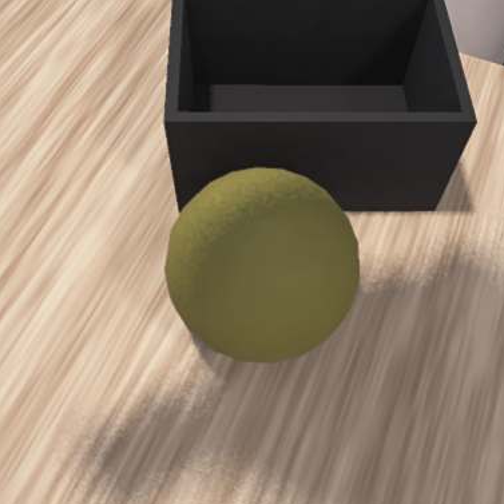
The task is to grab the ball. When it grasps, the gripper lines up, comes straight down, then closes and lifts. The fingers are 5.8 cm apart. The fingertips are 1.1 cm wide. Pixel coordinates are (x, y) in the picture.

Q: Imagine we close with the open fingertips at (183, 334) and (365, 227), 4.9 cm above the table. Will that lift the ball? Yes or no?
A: No
